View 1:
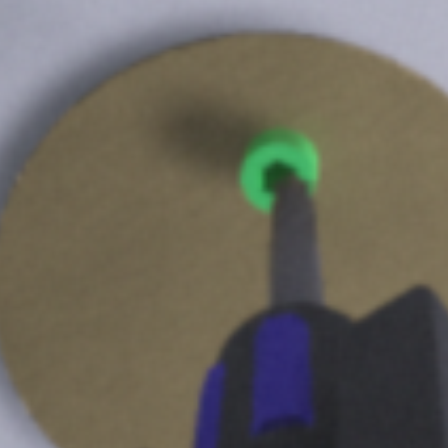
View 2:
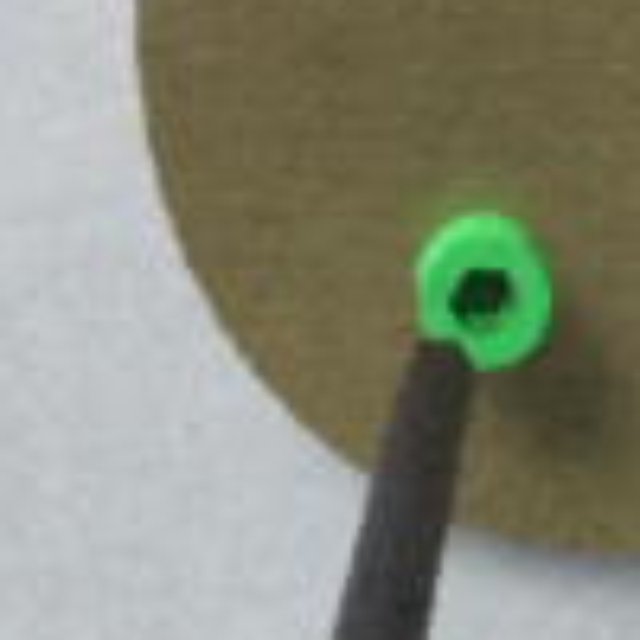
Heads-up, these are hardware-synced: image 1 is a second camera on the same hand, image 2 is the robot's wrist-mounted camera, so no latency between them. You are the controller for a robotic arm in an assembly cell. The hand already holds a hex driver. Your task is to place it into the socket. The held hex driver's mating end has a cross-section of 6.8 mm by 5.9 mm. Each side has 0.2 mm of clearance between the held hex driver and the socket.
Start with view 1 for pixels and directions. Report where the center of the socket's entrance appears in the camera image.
[278, 179]
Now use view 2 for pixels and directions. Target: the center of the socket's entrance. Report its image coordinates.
[484, 302]
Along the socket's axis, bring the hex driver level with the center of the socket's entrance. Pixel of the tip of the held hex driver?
[437, 319]
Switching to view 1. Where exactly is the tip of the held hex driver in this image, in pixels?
[292, 192]
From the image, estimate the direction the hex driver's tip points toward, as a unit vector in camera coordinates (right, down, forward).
[-0.14, -0.18, 0.97]
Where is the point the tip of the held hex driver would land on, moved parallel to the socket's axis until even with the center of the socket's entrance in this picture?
[295, 157]
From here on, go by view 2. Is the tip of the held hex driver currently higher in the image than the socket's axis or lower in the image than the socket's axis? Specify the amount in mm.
Lower, 1.6 mm
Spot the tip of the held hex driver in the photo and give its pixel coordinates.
[440, 369]
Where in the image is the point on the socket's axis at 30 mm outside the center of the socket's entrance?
[494, 389]
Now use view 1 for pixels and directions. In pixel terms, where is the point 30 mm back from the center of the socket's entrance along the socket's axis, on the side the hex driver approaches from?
[271, 243]
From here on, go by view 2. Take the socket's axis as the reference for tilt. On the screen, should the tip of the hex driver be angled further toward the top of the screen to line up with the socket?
No
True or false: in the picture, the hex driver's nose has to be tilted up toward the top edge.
False
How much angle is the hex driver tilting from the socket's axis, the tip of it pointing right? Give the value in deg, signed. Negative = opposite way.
5
